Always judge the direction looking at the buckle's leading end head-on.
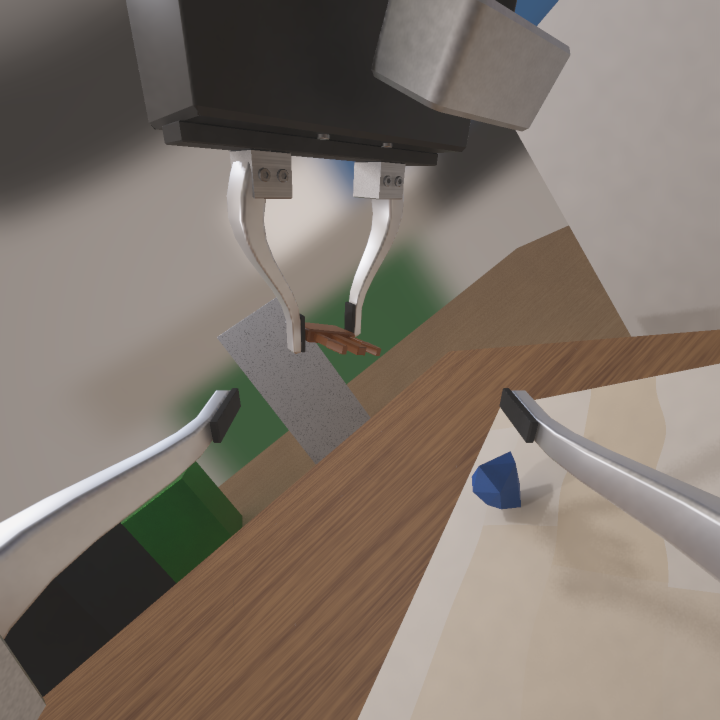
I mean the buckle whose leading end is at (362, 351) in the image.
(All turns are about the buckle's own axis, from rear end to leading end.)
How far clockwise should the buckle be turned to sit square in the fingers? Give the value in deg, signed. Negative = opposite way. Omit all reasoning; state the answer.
-17
